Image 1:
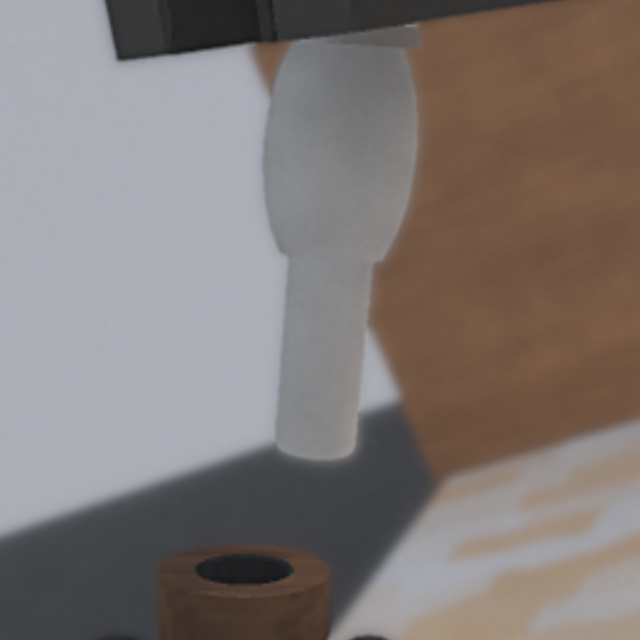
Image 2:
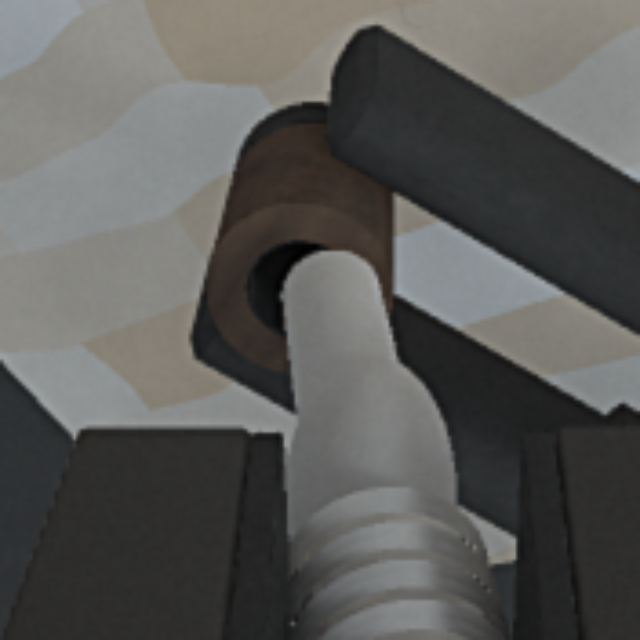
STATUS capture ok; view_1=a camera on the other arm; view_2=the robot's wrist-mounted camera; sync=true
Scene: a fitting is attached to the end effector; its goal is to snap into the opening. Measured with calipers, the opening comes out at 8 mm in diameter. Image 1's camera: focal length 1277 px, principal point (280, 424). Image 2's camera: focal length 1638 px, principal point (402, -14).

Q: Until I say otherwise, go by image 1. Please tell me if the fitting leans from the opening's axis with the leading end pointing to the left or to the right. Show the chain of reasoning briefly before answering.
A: Leading end at (314, 447)
30 mm back along its center line: (345, 82)
If it were straight, that would be at (320, 81)
The difference has a component of 23.3 px to the right
At about 12.71 px/mm, that's 23.3 / 12.71 = 1.8 mm
Its rear end leans asin(1.8 / 30) = 3° that way, so its leading end points to the left
Final answer: left
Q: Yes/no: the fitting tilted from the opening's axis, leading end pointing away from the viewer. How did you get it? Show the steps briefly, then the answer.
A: If it were straight, the fitting would be seen about 77° from end-on
It's seen about 71° from end-on
Its rear end leans 77 - 71 = 6° toward the viewer, so its leading end points away from the viewer
Final answer: yes
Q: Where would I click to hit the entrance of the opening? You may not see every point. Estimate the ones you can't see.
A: (244, 569)
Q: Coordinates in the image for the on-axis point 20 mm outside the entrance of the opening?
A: (245, 338)
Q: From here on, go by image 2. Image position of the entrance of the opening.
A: (300, 289)
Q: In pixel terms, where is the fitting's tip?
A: (331, 292)
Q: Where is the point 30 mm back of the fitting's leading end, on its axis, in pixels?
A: (377, 546)
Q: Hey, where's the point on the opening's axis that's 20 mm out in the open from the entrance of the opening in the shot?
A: (282, 424)
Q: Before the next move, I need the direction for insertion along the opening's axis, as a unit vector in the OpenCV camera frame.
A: [0.00, -0.27, 0.96]
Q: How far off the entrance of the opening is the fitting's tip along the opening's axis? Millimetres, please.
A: 10.7 mm
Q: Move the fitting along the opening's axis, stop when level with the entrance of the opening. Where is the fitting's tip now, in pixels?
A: (336, 230)
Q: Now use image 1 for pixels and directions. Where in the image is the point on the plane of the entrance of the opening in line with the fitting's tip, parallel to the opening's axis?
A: (312, 568)
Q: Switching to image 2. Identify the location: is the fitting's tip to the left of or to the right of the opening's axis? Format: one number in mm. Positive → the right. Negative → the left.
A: 2.3
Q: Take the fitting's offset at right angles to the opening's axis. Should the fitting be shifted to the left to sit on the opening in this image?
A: Yes
